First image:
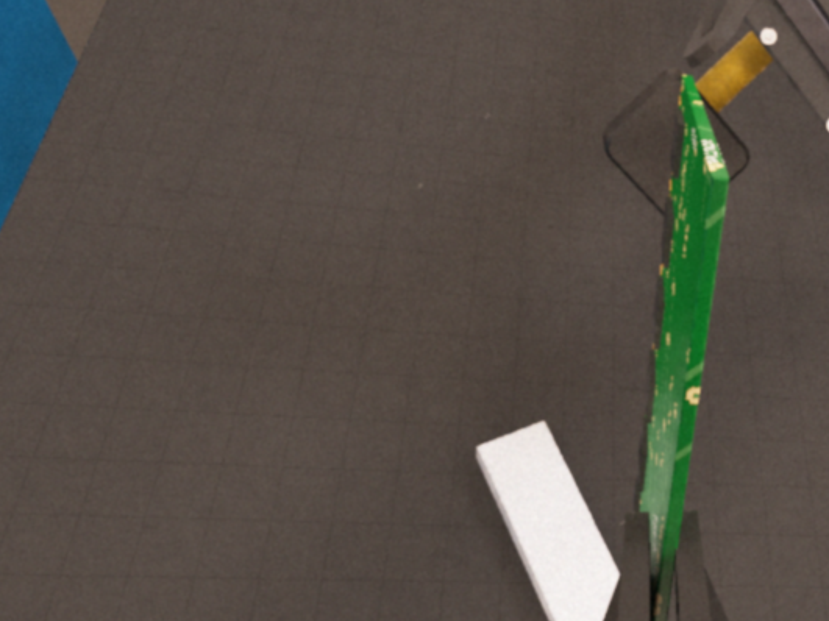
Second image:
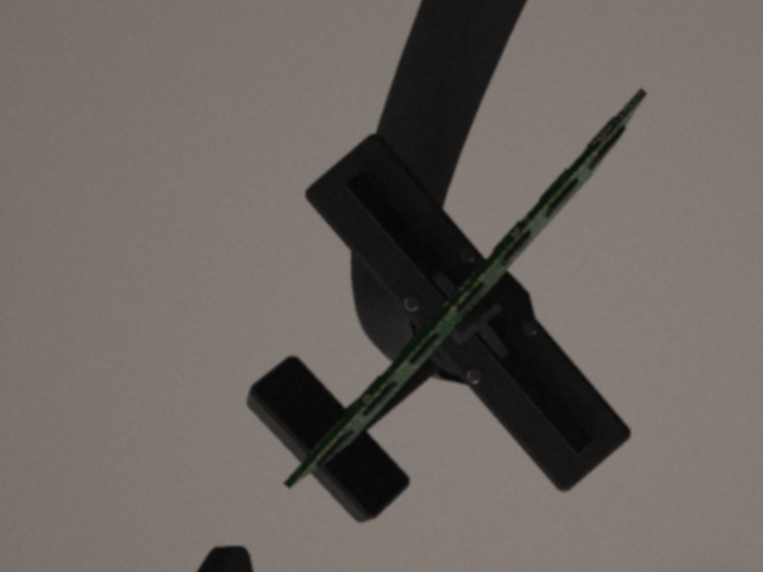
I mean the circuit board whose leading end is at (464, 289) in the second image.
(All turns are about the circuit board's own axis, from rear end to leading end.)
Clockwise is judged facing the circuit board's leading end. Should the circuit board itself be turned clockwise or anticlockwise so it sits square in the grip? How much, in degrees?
7 deg clockwise
